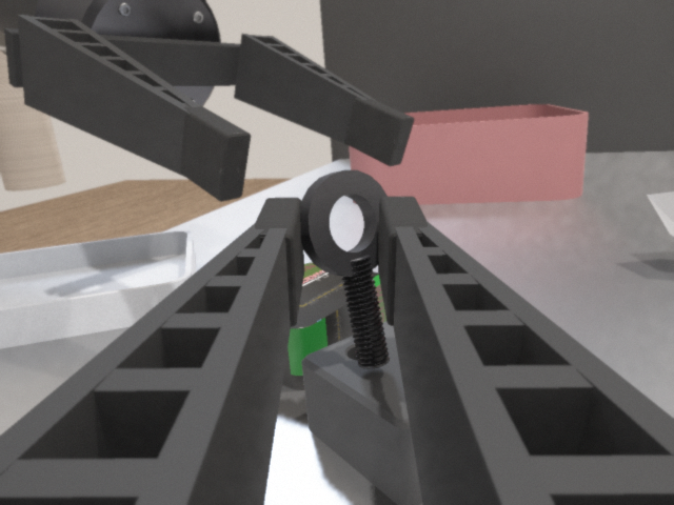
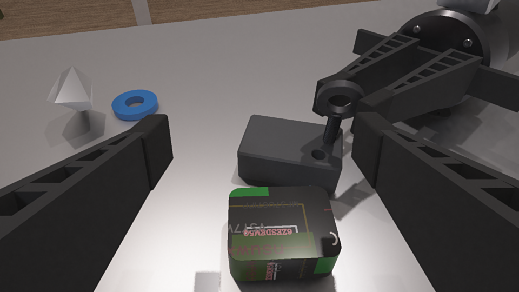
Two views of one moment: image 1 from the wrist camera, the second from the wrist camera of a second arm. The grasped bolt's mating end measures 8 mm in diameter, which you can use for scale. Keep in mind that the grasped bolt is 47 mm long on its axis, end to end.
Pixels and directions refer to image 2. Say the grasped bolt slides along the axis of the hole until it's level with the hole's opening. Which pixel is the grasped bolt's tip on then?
x=327, y=143
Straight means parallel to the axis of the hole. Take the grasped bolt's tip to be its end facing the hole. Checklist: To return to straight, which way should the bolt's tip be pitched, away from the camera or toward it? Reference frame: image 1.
The tip should be pitched 9° away from the camera.
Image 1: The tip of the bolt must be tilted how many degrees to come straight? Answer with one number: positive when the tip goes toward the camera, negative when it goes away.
-9°
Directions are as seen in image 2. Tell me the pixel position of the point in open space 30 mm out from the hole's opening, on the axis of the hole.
x=327, y=114
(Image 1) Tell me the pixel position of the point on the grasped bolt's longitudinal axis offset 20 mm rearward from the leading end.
x=358, y=283
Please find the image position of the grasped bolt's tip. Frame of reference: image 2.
x=328, y=140
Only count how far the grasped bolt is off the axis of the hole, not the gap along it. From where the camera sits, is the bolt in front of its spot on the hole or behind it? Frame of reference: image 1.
in front
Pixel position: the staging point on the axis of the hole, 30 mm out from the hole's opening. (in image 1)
x=355, y=243
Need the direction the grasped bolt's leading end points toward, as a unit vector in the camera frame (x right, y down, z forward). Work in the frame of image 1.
[0.19, 0.97, 0.15]
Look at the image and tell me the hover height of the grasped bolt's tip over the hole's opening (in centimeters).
0.3 cm
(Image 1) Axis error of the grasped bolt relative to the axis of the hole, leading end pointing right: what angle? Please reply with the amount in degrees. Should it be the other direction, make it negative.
7
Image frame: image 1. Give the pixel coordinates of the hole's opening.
x=362, y=351
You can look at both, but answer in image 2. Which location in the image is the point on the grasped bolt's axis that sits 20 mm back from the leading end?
x=334, y=119
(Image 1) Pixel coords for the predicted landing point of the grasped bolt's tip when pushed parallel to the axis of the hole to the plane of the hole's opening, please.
x=374, y=373
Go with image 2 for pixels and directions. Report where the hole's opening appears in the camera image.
x=318, y=154
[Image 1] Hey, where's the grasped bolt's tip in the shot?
x=374, y=362
